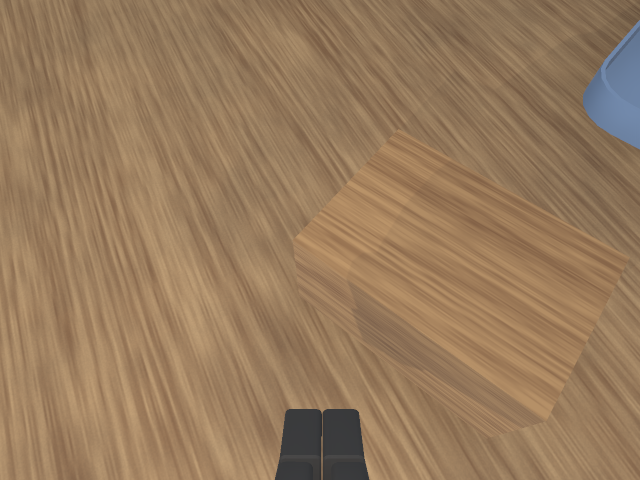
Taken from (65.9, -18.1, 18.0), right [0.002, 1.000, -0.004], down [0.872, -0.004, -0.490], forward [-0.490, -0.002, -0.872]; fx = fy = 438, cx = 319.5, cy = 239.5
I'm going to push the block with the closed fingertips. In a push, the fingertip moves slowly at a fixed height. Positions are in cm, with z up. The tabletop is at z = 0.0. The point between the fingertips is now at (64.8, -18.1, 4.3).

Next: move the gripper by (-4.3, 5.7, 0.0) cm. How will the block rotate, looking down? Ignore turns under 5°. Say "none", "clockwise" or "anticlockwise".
anticlockwise

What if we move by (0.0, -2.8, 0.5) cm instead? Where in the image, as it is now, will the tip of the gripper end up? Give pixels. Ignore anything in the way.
(219, 441)
